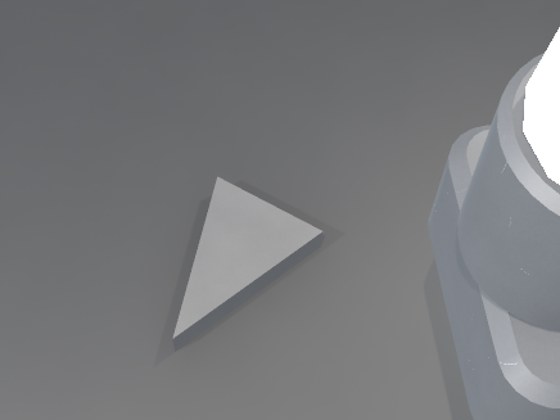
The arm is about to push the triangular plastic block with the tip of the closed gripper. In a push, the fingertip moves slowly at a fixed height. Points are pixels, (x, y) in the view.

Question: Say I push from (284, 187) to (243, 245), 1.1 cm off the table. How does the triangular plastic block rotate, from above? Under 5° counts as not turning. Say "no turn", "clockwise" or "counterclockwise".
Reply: no turn
